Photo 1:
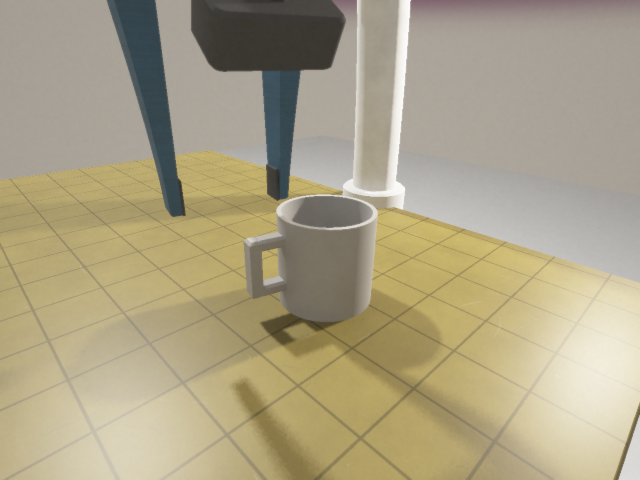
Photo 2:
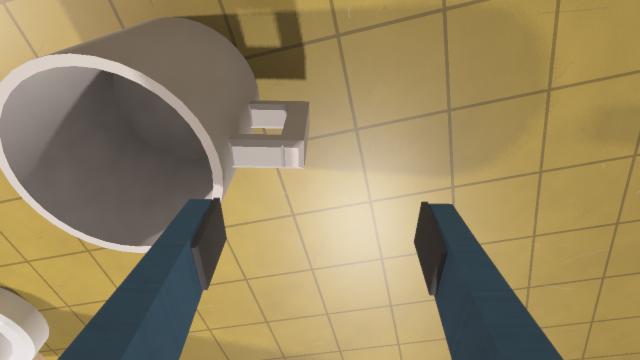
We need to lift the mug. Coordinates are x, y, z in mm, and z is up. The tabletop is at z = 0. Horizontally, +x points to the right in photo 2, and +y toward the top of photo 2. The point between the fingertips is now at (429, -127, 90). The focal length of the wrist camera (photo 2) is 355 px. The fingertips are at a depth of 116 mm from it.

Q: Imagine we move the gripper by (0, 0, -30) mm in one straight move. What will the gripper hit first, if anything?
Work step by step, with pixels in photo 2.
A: Path of the gripper's tip: (320, 219) to (321, 172)
Height above the table: 90 mm to 60 mm
After 15 mm, a finger hits the mug at (222, 175).
Answer: The mug
